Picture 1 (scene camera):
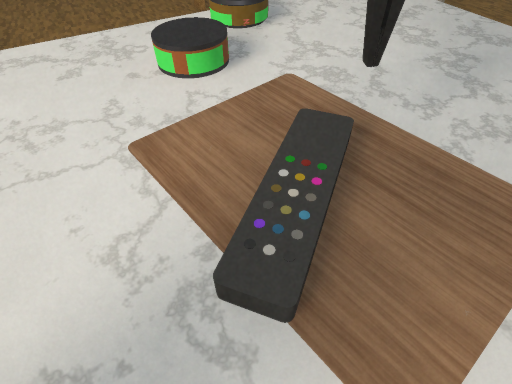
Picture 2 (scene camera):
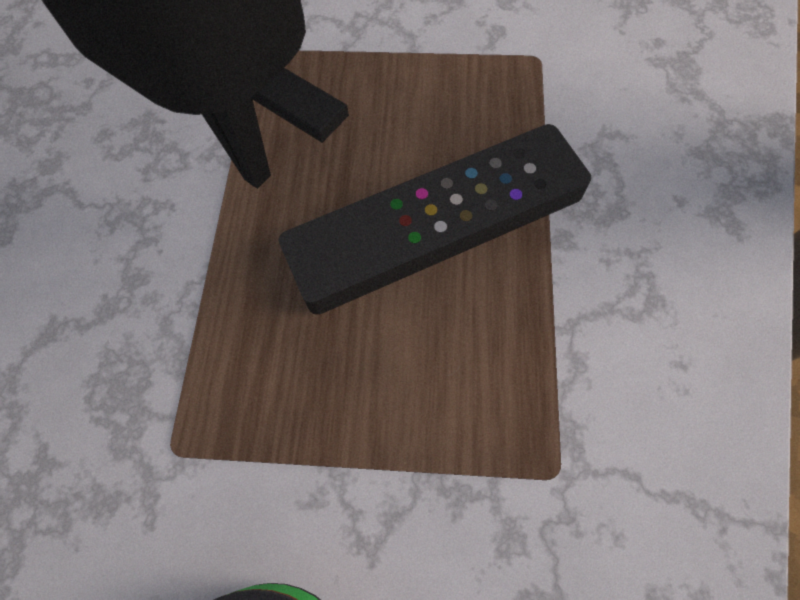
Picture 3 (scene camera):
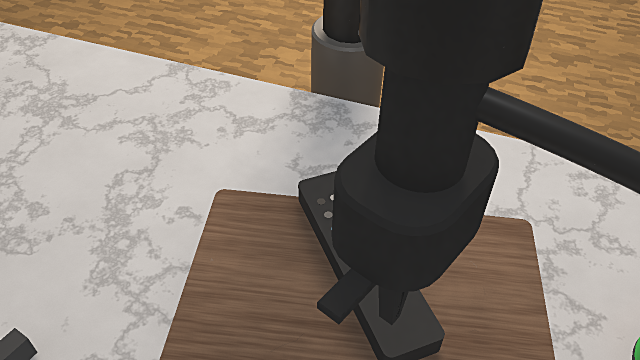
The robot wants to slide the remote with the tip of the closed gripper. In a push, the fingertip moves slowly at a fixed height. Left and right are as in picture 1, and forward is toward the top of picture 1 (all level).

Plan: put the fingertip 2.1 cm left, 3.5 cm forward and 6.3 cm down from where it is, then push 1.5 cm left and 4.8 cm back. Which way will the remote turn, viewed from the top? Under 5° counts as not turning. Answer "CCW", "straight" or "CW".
straight
